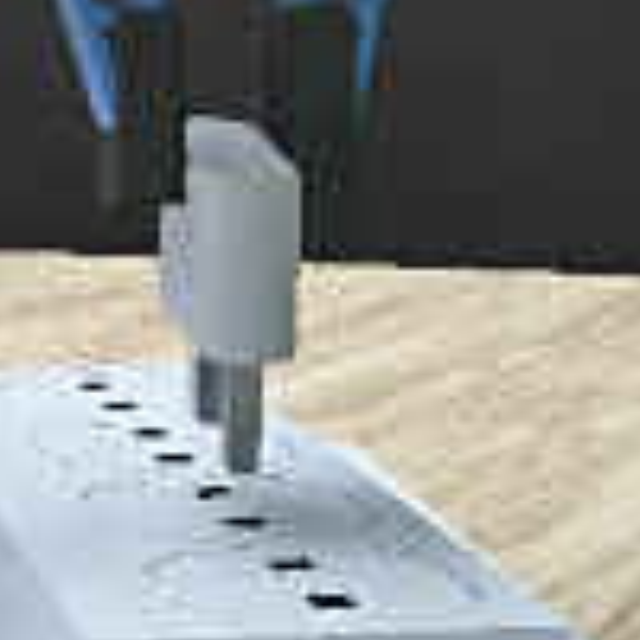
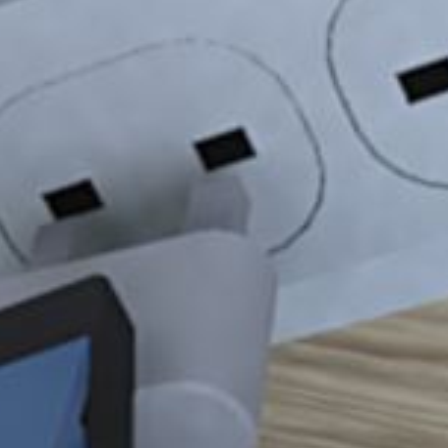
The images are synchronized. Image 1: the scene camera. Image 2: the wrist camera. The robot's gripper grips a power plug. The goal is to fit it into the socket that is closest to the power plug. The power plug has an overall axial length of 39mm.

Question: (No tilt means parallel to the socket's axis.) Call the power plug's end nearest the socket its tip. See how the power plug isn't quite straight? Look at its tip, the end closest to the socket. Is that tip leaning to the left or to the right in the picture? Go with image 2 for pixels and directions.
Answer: Right
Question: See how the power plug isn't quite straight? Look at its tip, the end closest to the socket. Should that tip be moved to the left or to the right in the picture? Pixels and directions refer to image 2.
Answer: Left
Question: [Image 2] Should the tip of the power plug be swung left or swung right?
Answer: It should be swung left.
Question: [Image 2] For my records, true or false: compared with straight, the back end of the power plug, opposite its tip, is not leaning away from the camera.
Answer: False
